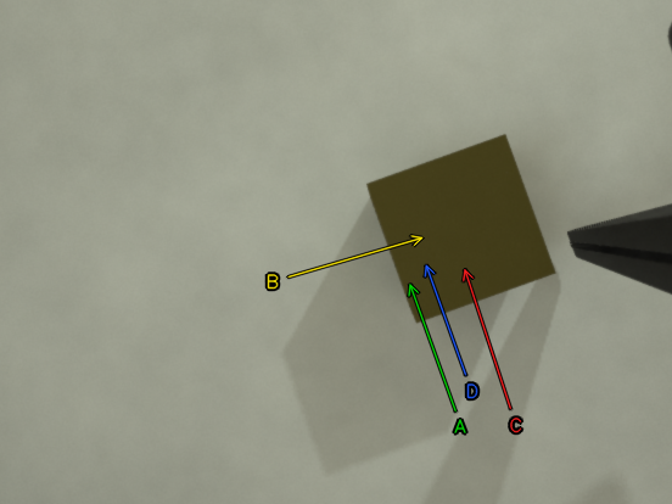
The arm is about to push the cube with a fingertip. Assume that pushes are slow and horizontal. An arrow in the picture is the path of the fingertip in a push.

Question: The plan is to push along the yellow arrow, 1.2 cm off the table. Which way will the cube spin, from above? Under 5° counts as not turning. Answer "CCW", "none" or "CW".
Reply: none

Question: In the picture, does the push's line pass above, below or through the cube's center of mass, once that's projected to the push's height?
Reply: Through it

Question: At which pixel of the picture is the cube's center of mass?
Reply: (451, 230)

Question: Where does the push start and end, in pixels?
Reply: From (288, 277) to (421, 237)
